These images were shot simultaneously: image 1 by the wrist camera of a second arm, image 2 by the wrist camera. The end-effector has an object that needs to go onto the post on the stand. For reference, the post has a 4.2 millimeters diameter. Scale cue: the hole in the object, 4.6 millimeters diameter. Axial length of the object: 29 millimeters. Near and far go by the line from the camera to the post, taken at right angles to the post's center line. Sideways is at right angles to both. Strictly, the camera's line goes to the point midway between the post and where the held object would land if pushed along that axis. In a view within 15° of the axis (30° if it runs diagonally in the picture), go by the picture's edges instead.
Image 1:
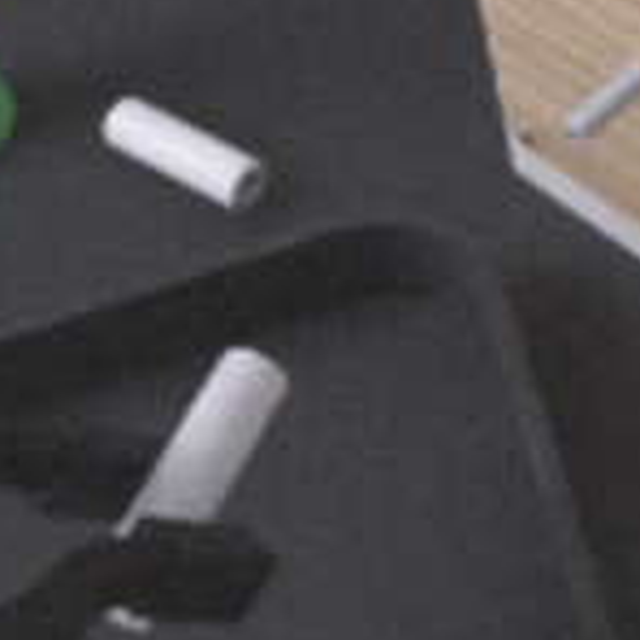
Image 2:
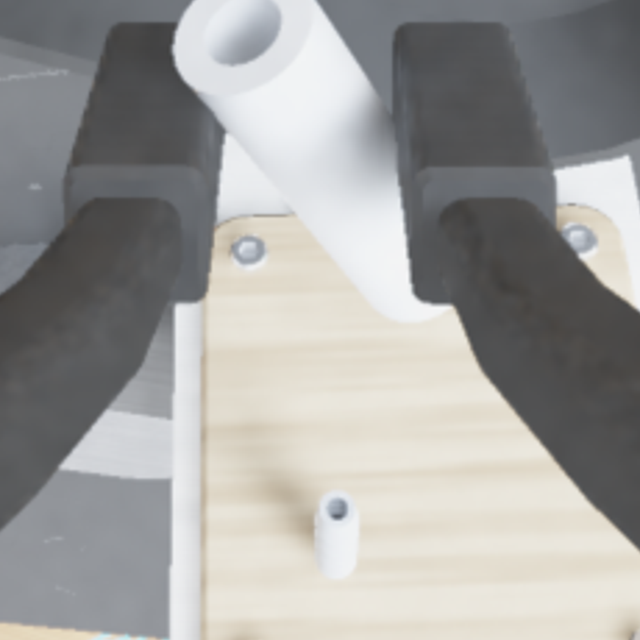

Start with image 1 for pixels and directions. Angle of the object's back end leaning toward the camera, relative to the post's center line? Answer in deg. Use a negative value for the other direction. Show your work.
If it were straight, the object would be seen about 77° from end-on
It's seen about 66° from end-on
Its back end leans 77 - 66 = 11° toward the camera, so its leading end points away from the camera
=> 11

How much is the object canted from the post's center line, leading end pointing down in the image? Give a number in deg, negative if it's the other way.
-18

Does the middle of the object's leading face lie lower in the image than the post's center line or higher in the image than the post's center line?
higher

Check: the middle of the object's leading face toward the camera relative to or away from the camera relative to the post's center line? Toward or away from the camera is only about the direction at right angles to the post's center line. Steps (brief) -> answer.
Image 1: leading end at x=257, y=369, post at x=572, y=135
Image 2: leading end at x=418, y=265, post at x=337, y=508
Let g be the gap along the axis, d the offset away from image 1's camera, and s the offset downward in image 1
s ≈ -3.8 mm
In image 1 it looks 45.6 mm out along the axis: 0.91 g + 0.41 d = 45.6
In image 2 it looks 15.4 mm out along the axis: 0.3 g + 0.82 d + 0.48 s = 15.4
Solving: g = 48.7 mm, d = 3.2 mm
=> away
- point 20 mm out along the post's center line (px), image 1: x=461, y=232
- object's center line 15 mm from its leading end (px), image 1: x=188, y=484
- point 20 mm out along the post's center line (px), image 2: x=340, y=428
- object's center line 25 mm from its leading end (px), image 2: x=274, y=72
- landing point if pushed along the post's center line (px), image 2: x=389, y=504
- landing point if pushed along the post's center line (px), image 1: x=547, y=120

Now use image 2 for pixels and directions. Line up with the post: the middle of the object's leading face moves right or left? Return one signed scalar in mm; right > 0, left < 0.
-4.7

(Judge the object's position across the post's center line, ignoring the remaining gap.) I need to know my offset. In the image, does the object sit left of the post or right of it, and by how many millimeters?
Right of it, 4.7 mm
